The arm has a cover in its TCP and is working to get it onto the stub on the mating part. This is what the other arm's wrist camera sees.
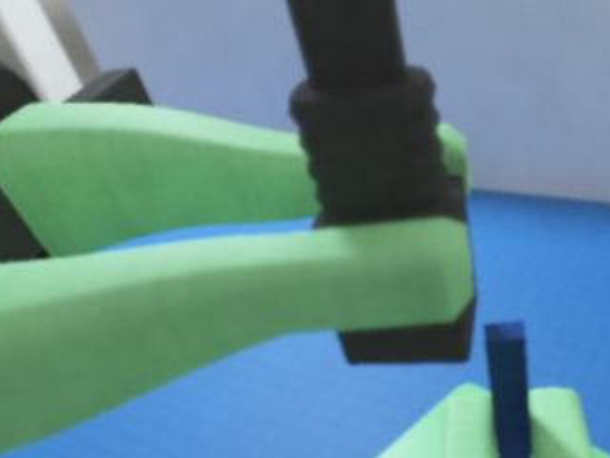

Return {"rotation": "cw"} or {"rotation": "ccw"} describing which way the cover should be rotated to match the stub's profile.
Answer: {"rotation": "ccw"}
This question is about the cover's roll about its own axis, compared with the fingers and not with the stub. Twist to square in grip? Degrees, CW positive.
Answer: -5°
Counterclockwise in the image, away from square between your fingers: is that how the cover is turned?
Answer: No
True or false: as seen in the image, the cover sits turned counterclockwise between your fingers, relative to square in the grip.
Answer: False
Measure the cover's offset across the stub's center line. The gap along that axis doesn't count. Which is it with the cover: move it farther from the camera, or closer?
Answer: Move it closer to the camera, 2.1 mm.
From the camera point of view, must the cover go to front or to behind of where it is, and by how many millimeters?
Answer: To front, 2.1 mm
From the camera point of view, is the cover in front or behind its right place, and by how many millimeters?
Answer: Behind, 2.1 mm
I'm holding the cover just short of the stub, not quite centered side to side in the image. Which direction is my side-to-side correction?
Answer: Rightward.
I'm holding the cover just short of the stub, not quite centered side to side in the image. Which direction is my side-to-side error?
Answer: Leftward.
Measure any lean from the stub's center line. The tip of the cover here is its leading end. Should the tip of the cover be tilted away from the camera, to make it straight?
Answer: No
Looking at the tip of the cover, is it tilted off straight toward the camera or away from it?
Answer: Away
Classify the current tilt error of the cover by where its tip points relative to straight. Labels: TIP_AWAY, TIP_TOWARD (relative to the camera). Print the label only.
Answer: TIP_AWAY
